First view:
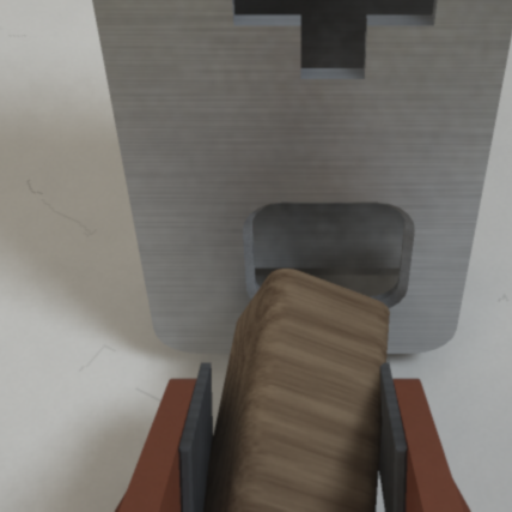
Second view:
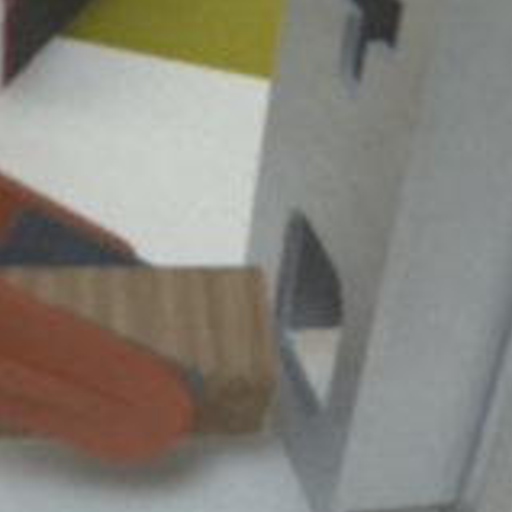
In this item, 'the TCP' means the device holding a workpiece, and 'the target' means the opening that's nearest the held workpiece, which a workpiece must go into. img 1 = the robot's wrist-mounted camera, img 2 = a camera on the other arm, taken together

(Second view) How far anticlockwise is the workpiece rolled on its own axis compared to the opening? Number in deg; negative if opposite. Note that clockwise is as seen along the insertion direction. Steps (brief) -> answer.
Across its tip, its midline runs from [253, 293] to [266, 411]
Matched to the opening, that would run from [249, 311] to [270, 393]
So it's rolled about 24° clockwise
=> -24
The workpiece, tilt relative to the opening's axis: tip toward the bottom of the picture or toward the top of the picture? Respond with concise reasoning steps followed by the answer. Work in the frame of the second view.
Tip at [259, 351]
10 mm back along its center line: [186, 351]
If it were straight, that would be at [188, 355]
The difference has a component of 3.3 px toward the top of the picture
At about 7.39 px/mm, that's 3.3 / 7.39 = 0.4 mm
Its back end leans asin(0.4 / 10) = 2° that way, so its tip points toward the bottom of the picture
=> down
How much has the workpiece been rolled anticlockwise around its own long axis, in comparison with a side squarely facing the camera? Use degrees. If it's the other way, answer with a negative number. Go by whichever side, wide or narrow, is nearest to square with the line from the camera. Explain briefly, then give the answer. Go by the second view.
Across its tip, its midline runs from [253, 293] to [266, 411]
Square to the camera, that would run from [258, 282] to [260, 419]
So it's rolled about 29° anticlockwise
=> 29
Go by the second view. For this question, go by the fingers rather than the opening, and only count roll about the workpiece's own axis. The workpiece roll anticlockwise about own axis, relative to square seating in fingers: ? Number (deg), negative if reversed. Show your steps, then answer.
Across its tip, its midline runs from [253, 293] to [266, 411]
Square in the fingers, that would run from [249, 311] to [270, 393]
So it's rolled about 24° clockwise
=> -24
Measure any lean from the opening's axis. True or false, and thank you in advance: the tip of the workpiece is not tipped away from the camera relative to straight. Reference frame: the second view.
True
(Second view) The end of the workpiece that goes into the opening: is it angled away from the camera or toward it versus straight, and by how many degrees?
Toward the camera, 7°
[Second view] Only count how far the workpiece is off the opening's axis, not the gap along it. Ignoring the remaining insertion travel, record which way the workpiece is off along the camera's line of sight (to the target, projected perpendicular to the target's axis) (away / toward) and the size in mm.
Away, 6.3 mm
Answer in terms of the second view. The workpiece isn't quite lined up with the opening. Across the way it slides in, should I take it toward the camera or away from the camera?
toward
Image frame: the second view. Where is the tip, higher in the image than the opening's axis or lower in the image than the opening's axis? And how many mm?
4.5 mm lower
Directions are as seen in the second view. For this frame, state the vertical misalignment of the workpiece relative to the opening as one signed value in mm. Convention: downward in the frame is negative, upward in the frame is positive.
-4.5 mm
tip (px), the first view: [311, 318]
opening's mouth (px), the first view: [327, 261]
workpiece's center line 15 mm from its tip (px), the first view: [298, 408]
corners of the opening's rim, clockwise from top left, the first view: [250, 208], [408, 208], [397, 307], [255, 307]
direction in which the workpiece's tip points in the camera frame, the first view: [0.12, -0.72, 0.68]
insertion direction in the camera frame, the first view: [0.00, -0.70, 0.71]
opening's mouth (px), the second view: [304, 314]
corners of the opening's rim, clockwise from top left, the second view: [293, 203], [343, 293], [316, 428], [271, 333]
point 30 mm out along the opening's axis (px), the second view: [80, 326]
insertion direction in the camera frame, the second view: [0.97, -0.06, 0.22]
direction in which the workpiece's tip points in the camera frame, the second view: [0.99, -0.01, 0.11]
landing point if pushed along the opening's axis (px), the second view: [291, 349]
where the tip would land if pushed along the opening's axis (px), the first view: [311, 293]
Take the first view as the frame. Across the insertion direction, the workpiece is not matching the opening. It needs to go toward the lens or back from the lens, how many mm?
Toward the lens, 7.4 mm.
